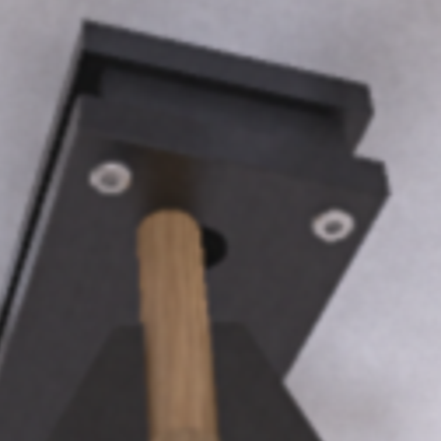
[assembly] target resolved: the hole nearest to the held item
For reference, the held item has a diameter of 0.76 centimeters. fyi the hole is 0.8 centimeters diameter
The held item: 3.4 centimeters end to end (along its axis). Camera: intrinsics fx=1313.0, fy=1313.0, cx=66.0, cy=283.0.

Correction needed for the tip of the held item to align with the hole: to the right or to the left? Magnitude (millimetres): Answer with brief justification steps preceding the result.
Tip at (168, 233), hole at (196, 248)
Gap along the axis ≈ 0.3 mm
Pushed straight in, it lands at (168, 232)
Its miss has a component of 27.9 px to the left
Scale that way ≈ 7.97 px/mm
Offset = 27.9 / 7.97 = 3.5 mm
Answer: Right, 3.5 mm
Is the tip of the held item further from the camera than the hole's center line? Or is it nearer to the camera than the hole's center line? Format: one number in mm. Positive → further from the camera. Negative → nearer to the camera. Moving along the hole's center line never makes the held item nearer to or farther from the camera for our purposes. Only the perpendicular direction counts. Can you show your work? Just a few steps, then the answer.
Tip at (168, 233), hole at (196, 248)
Gap along the axis ≈ 0.3 mm
Pushed straight in, it lands at (168, 232)
Its miss has a component of 17.8 px nearer to the camera
Scale that way ≈ 5.75 px/mm
Offset = 17.8 / 5.75 = 3.1 mm
Answer: -3.1
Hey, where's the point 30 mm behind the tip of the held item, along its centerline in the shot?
(182, 422)
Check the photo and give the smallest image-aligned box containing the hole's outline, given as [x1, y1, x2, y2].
[165, 225, 228, 271]
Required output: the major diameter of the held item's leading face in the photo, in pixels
61 px
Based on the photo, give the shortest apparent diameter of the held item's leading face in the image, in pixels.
44 px
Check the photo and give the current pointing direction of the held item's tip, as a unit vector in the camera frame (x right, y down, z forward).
[0.00, -0.71, 0.70]
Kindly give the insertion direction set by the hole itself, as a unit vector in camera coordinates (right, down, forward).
[0.04, -0.71, 0.70]
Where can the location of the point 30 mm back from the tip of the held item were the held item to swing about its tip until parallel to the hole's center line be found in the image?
(172, 422)
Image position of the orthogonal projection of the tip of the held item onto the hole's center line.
(196, 250)
